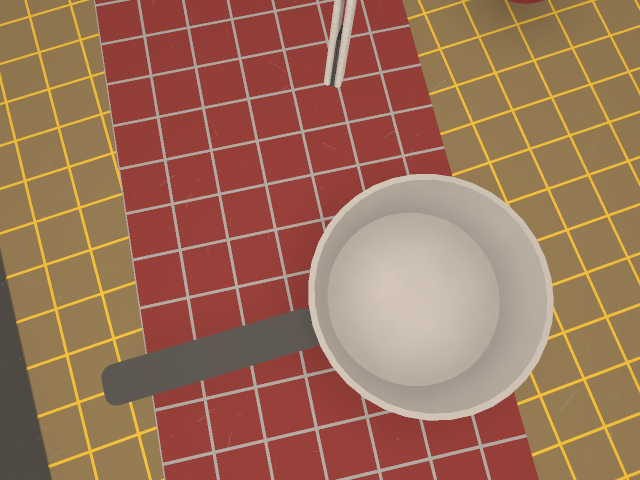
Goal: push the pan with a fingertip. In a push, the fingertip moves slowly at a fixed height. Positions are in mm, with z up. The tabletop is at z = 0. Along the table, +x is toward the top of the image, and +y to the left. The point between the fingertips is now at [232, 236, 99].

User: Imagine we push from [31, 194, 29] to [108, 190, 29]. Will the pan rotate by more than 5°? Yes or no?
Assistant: No
